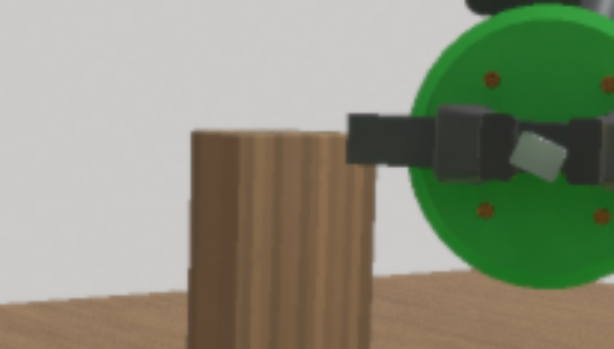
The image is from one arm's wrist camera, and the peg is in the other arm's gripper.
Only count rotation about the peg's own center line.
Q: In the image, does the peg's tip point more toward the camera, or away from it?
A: toward
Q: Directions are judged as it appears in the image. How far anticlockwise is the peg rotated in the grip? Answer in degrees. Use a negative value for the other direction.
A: -22
